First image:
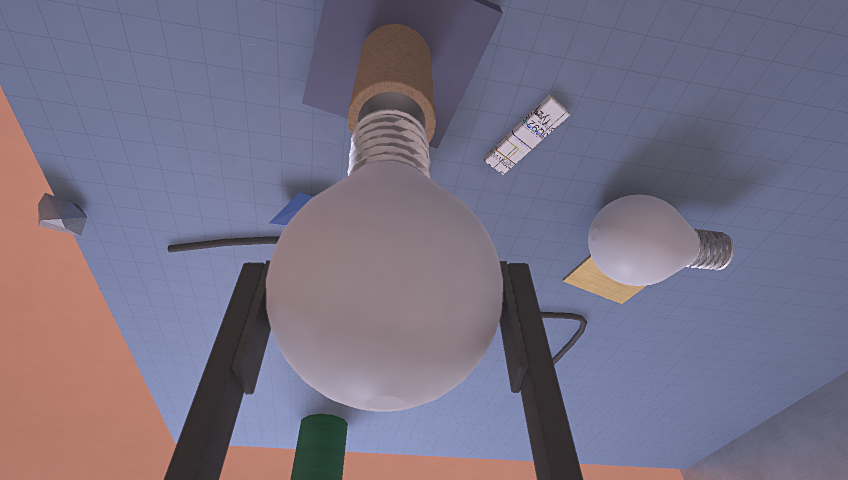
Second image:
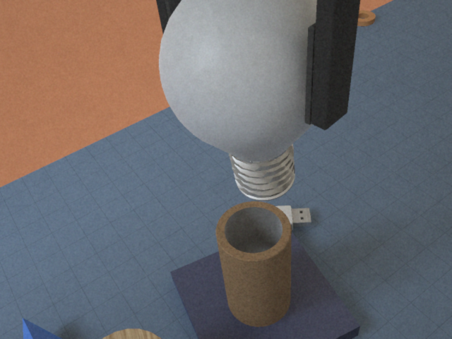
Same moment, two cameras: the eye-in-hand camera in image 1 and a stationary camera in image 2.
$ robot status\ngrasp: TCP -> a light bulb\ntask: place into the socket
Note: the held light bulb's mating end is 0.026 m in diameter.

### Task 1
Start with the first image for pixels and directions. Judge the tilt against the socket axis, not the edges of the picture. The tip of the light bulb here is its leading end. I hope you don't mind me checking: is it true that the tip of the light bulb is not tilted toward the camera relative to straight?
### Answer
No

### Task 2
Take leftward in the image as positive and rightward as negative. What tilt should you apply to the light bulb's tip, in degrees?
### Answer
-1.6°

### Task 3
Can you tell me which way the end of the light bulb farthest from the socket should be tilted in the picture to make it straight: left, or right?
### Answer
Left

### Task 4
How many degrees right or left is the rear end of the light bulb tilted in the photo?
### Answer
1.6° right.

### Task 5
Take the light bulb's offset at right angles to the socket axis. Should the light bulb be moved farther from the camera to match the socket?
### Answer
Yes

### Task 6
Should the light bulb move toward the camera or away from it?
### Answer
away
